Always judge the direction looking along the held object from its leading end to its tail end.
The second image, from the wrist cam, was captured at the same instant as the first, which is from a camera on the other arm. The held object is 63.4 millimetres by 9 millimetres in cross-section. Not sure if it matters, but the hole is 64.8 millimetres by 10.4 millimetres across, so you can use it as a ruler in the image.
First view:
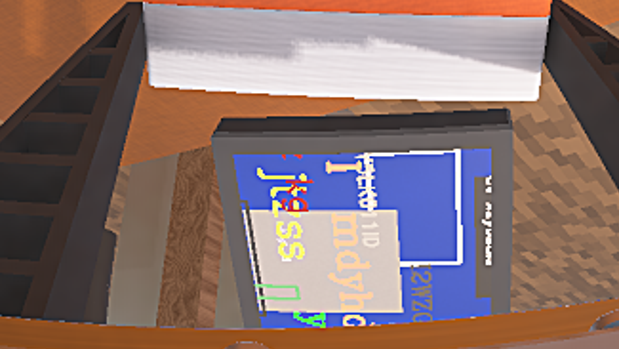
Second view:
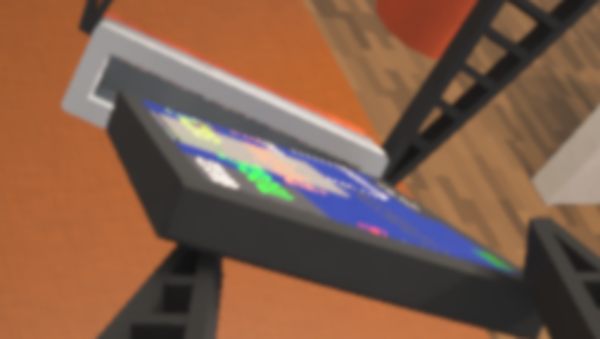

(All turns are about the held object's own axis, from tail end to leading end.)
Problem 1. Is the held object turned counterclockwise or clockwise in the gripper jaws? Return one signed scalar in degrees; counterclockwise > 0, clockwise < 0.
+21
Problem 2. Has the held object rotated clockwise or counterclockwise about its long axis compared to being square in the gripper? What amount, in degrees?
21 degrees counterclockwise
